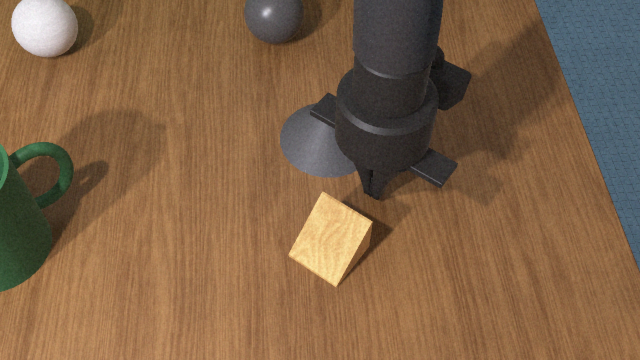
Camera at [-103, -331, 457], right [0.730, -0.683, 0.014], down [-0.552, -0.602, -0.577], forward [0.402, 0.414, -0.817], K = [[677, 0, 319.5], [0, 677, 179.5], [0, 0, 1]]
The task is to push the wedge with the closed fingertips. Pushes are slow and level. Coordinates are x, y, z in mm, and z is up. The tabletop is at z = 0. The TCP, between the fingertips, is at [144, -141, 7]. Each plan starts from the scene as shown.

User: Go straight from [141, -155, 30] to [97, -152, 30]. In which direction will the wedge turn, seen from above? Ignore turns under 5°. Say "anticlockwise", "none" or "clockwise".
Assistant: none

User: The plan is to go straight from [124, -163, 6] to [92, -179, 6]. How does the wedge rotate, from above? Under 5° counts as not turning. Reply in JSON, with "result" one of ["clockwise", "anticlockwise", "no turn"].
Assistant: {"result": "clockwise"}

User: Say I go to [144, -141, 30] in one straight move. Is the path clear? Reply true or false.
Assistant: true

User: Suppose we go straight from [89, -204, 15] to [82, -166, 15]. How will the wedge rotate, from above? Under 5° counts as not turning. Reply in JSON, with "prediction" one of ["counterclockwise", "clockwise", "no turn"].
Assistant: {"prediction": "clockwise"}

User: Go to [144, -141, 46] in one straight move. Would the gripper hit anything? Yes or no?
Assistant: No

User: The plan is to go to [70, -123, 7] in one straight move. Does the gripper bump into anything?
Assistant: Yes

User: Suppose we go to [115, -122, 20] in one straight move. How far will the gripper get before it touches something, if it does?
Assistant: All the way

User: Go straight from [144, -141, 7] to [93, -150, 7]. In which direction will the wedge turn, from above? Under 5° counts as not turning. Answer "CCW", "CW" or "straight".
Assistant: straight

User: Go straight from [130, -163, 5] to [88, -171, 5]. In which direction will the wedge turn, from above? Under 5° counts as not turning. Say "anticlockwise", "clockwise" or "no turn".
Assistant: clockwise
